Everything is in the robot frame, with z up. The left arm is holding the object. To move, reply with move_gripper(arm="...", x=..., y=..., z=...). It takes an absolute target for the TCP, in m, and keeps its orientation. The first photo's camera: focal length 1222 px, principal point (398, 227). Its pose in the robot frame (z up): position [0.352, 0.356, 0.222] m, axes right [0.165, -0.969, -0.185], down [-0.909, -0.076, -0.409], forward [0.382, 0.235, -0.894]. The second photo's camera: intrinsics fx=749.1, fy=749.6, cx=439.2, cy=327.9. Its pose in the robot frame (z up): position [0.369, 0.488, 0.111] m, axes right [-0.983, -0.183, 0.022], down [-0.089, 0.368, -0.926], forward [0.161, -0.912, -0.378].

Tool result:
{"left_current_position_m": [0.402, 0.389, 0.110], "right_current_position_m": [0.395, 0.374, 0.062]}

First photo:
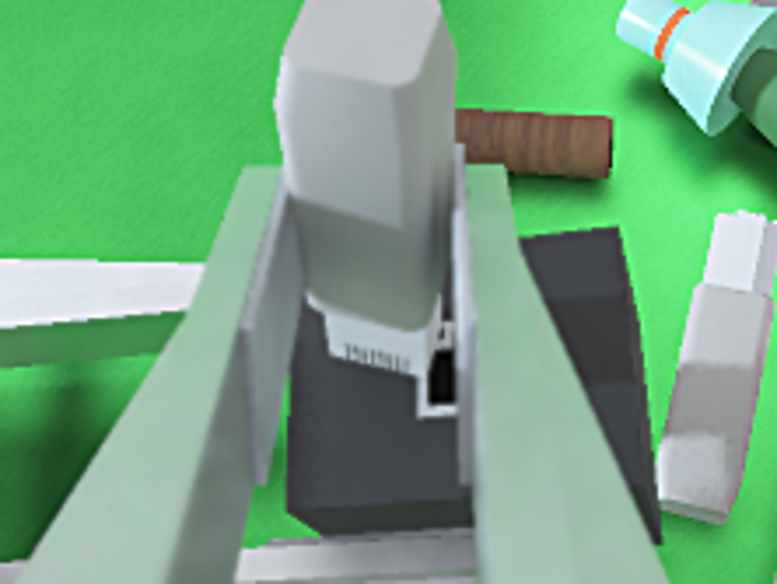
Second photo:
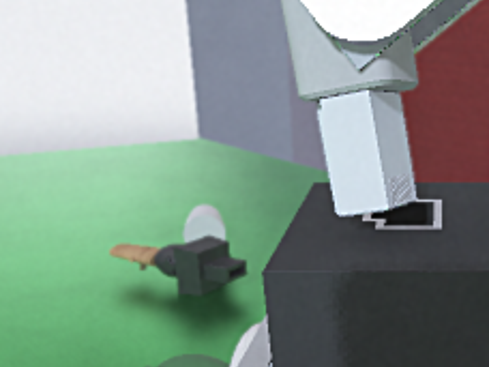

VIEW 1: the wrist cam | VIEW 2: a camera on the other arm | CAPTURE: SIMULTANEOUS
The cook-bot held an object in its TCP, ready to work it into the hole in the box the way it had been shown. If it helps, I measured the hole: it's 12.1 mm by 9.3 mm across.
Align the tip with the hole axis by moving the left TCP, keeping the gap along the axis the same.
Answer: move_gripper(arm="left", x=0.400, y=0.378, z=0.111)
